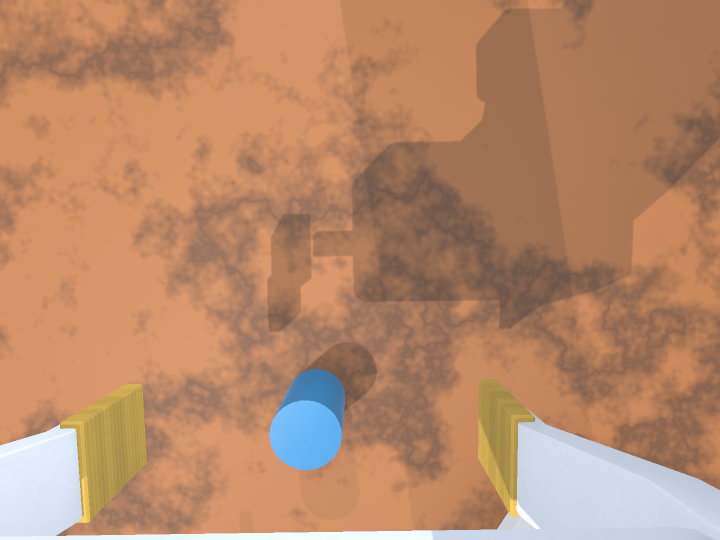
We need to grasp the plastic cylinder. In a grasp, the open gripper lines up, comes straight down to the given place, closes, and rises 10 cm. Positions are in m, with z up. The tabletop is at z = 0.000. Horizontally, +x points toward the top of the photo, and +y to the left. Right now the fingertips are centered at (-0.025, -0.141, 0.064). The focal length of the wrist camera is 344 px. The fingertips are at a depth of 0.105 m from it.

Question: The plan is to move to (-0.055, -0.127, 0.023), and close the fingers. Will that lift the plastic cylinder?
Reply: Yes
